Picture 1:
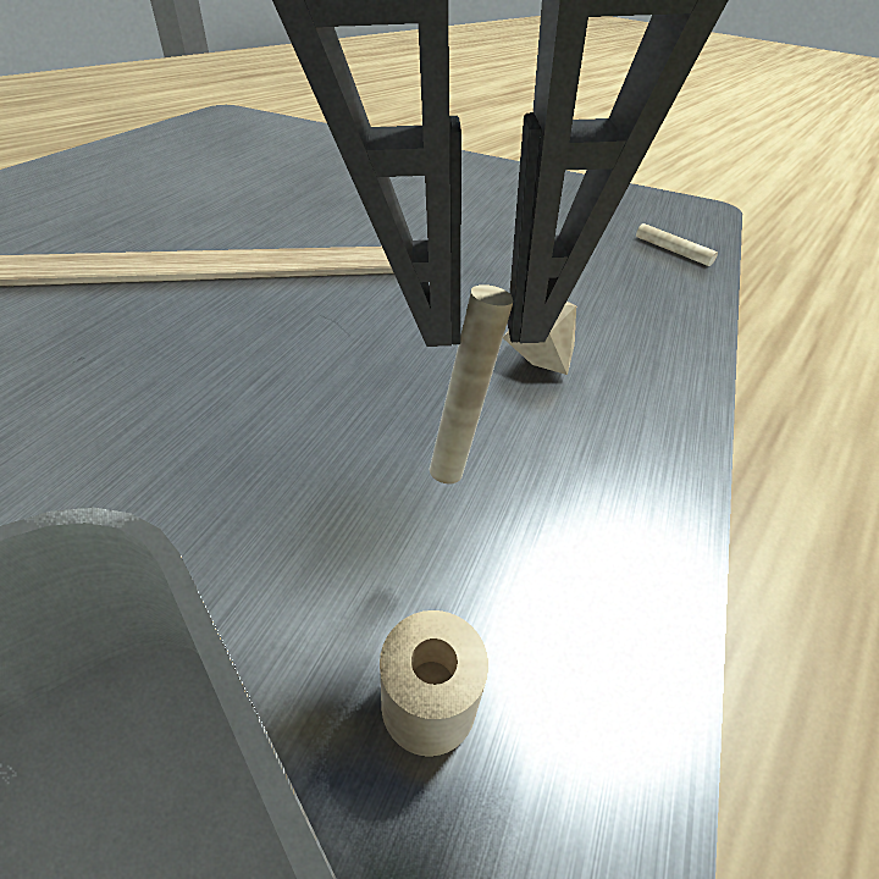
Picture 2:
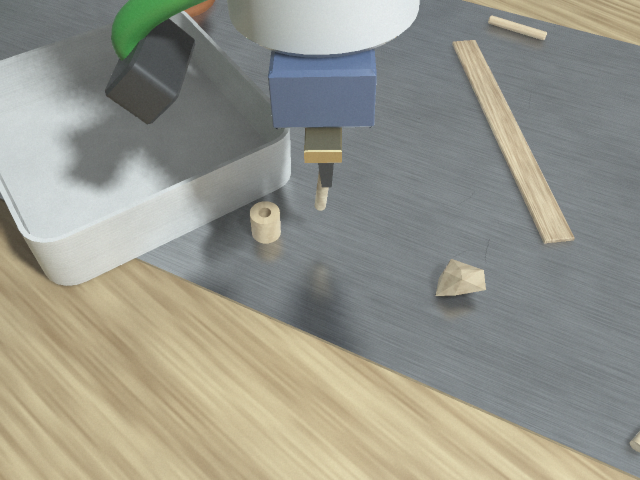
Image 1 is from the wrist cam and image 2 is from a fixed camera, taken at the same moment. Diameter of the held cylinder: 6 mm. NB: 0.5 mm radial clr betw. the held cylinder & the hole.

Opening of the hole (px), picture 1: [434, 660]
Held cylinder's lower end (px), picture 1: [445, 471]
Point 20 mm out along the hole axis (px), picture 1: [442, 592]
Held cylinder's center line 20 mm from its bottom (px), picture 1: [470, 380]
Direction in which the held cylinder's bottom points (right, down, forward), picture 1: [-0.18, 0.75, 0.64]
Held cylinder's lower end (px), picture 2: [320, 205]
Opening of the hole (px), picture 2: [264, 212]
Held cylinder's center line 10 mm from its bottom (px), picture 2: [321, 195]
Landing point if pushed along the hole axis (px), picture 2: [319, 216]
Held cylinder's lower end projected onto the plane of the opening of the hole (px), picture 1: [442, 503]
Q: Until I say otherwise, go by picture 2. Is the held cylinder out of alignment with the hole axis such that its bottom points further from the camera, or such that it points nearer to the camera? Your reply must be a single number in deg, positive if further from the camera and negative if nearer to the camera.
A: 7
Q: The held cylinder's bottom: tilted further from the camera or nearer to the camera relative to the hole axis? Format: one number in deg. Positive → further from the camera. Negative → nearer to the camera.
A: 7
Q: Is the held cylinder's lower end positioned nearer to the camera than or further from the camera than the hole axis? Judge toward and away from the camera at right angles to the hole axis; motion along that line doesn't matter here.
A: Nearer
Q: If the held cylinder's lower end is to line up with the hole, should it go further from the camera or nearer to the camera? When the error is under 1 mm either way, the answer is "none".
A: Further
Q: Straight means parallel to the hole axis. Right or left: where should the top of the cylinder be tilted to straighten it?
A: left
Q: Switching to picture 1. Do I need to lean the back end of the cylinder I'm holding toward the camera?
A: Yes.
